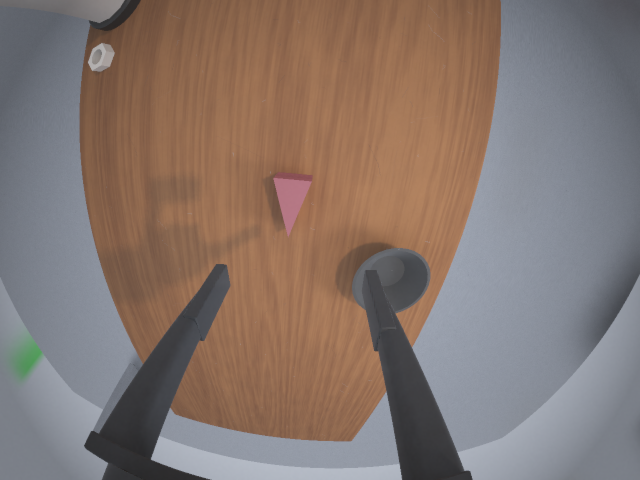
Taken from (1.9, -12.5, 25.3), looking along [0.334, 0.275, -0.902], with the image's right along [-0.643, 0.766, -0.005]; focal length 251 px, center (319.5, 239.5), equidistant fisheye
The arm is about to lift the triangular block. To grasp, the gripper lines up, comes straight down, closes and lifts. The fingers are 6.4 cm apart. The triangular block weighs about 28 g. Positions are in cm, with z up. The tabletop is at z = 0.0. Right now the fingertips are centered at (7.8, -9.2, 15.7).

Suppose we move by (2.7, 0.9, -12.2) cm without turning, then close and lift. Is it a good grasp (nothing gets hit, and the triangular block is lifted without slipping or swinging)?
No

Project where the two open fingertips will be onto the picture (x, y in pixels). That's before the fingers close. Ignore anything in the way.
(263, 227) and (330, 229)

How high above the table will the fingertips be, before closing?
3.5 cm

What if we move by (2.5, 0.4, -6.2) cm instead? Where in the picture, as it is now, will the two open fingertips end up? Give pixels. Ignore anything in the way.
(244, 252) and (330, 256)

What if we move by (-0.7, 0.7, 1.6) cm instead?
(239, 295) and (391, 300)

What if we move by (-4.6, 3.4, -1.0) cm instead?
(345, 242) and (463, 246)

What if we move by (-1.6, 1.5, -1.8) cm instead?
(277, 253) and (397, 256)

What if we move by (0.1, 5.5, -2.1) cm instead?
(316, 306) and (416, 306)

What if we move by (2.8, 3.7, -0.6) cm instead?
(262, 333) and (370, 336)

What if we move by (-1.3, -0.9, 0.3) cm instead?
(223, 249) and (370, 255)

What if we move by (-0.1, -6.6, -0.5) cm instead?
(133, 192) and (249, 188)
